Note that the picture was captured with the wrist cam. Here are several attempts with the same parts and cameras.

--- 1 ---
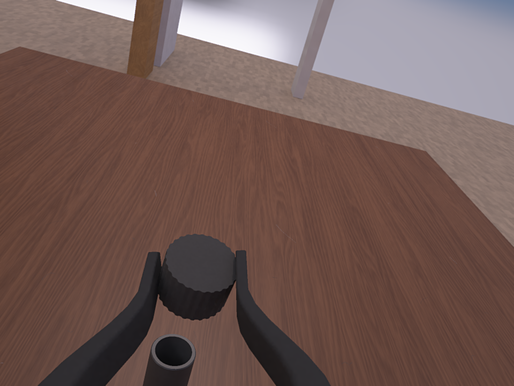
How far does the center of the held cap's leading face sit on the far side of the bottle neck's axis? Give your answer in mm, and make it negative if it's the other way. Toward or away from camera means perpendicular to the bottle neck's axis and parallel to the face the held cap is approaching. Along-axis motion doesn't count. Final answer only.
2
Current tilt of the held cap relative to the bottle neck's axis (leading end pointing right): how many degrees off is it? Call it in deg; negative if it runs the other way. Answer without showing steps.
-4
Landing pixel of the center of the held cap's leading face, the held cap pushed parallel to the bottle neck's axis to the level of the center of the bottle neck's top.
(177, 346)

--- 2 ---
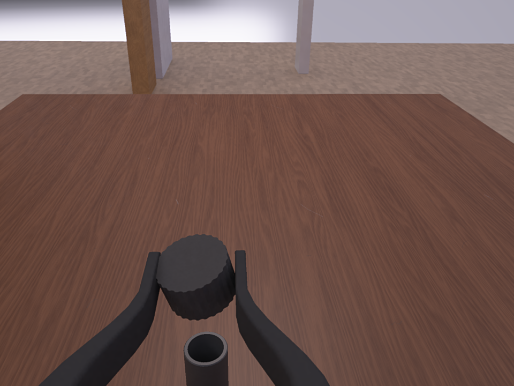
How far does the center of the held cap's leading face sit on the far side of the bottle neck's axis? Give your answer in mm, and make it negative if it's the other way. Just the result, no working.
0
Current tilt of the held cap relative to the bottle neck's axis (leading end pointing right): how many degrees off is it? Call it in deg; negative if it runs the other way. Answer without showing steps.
13
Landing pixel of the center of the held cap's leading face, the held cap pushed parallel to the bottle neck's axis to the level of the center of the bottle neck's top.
(206, 348)

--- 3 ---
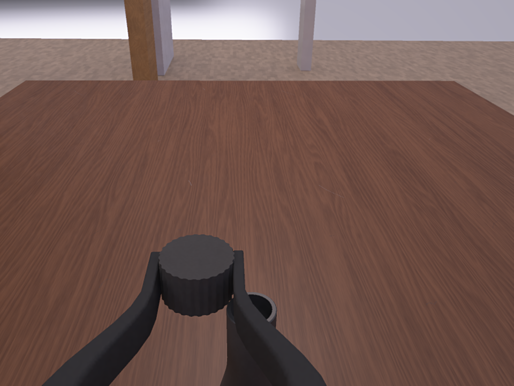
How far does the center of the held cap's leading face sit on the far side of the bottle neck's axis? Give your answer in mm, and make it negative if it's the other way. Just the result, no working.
7
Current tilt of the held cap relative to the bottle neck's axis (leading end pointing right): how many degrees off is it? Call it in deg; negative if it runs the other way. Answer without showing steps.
-1
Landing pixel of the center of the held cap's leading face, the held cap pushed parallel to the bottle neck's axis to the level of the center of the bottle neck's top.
(197, 292)

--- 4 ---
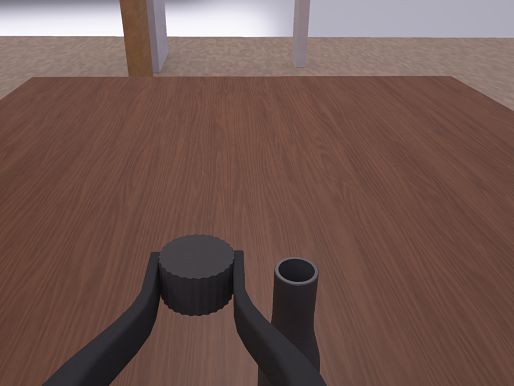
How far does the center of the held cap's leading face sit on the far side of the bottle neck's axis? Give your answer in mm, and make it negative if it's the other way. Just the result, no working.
-13
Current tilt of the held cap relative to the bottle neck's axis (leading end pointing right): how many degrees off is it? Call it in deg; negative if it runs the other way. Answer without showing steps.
-2
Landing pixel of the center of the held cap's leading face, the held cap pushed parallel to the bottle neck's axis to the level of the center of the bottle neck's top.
(197, 296)
